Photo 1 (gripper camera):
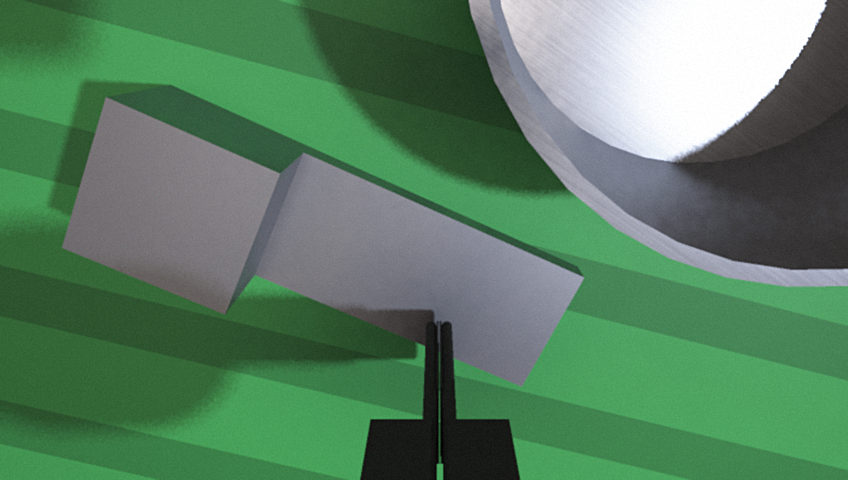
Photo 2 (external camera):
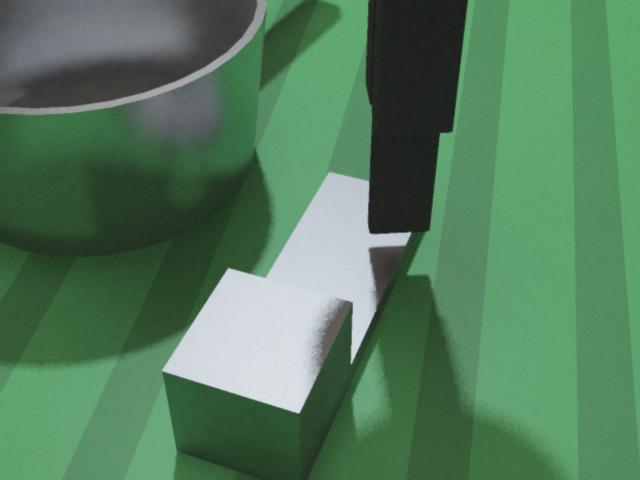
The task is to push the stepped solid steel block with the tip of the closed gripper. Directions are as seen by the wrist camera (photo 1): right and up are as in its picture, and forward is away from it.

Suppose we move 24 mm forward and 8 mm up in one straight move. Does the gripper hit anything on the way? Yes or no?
Yes

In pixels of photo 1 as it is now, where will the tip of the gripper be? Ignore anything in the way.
[438, 318]

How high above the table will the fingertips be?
-8 mm

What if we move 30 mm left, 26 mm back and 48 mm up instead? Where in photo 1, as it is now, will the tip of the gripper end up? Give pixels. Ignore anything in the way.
[324, 184]
